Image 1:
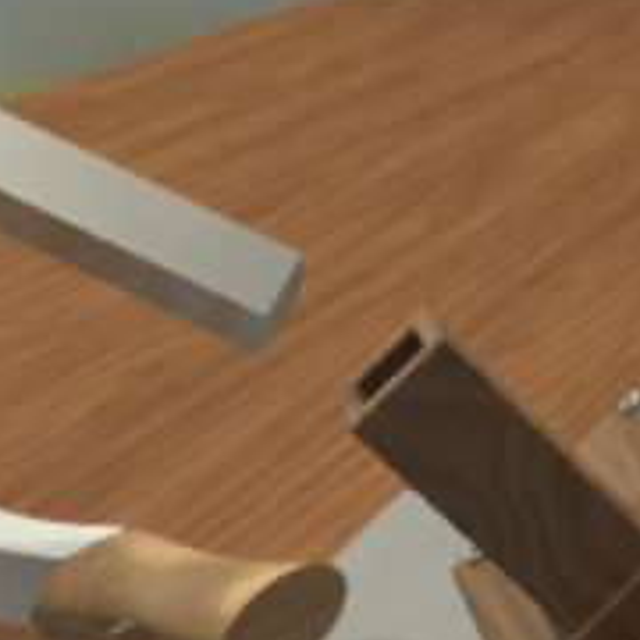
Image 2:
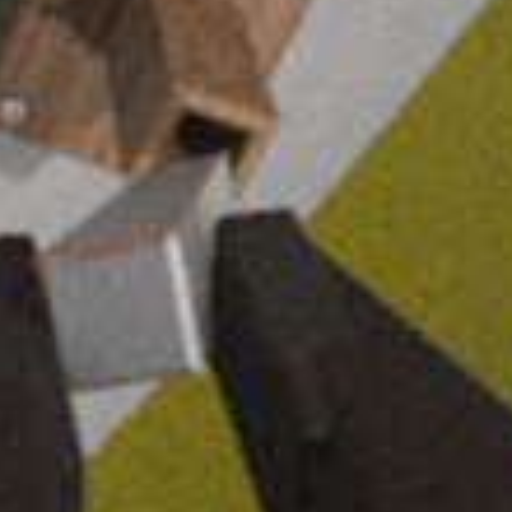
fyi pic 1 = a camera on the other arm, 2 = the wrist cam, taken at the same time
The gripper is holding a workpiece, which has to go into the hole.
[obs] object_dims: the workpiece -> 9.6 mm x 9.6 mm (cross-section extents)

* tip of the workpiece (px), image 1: (285, 307)
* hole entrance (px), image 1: (386, 365)
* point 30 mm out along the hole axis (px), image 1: (204, 193)
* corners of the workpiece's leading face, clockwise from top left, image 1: (304, 264), (297, 298), (267, 350), (273, 317)
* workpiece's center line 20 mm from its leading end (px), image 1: (132, 234)
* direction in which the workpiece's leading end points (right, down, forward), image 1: [0.90, 0.43, 0.03]
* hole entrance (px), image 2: (202, 153)
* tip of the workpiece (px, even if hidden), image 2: (193, 199)
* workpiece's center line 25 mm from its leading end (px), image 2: (179, 221)
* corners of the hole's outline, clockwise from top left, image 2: (184, 108), (254, 134), (219, 196), (151, 172)
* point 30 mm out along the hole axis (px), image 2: (235, 284)
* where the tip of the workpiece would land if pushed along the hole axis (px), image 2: (180, 144)
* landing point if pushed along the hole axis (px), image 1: (367, 384)
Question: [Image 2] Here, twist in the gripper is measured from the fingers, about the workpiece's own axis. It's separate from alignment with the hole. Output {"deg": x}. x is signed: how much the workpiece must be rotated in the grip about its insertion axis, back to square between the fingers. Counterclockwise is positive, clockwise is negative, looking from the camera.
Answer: {"deg": -7}
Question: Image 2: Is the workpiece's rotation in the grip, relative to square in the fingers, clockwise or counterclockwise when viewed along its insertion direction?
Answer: Counterclockwise
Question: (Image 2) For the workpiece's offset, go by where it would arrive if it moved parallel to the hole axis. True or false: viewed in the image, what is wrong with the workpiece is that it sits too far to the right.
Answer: False
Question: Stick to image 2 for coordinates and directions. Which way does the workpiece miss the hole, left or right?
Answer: left
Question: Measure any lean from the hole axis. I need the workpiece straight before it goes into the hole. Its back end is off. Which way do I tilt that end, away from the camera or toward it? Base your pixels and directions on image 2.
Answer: Away from the camera.
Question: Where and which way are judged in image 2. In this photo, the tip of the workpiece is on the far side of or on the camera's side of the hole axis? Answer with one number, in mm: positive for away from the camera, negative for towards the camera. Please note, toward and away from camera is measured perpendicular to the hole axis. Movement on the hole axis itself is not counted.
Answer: -2.2
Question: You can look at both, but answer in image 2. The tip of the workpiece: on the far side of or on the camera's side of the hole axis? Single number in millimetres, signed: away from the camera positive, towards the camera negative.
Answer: -2.2
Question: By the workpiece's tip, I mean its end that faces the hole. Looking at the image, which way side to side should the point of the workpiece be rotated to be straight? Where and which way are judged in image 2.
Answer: Left
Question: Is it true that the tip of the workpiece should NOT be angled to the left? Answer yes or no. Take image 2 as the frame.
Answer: no
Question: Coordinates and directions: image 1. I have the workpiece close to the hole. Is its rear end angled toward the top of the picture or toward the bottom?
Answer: Bottom
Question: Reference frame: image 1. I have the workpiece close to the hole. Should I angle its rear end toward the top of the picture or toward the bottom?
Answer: Top
